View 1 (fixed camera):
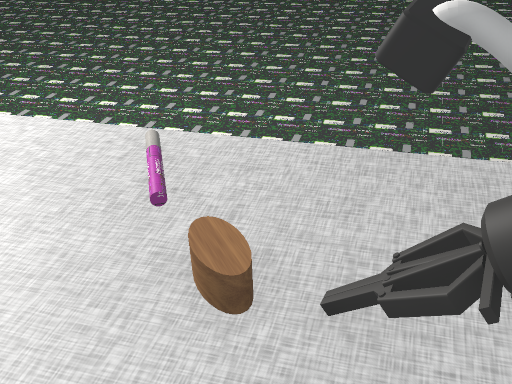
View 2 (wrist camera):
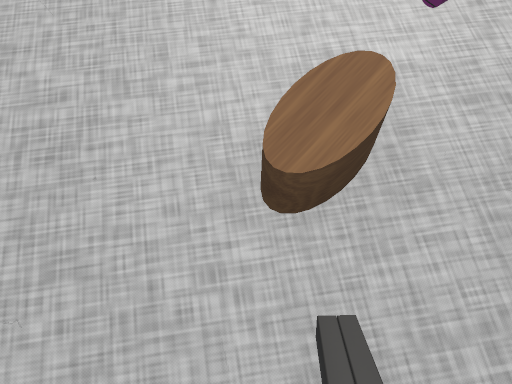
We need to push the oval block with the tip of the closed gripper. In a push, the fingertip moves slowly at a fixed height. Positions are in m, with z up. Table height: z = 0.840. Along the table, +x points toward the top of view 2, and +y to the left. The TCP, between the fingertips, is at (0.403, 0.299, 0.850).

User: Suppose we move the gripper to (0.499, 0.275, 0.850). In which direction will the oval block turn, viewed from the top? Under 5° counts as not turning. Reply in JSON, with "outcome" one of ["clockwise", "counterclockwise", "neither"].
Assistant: {"outcome": "counterclockwise"}
